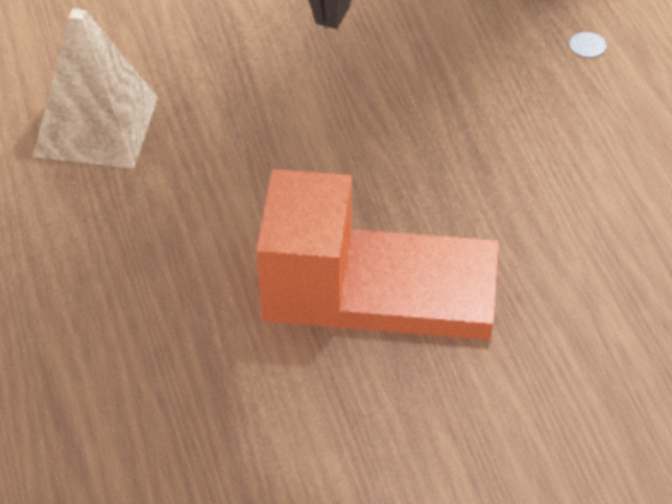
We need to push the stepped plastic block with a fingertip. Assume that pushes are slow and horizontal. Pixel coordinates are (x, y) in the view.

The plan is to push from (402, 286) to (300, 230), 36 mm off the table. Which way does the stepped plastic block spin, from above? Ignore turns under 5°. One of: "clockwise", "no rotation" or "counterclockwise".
clockwise
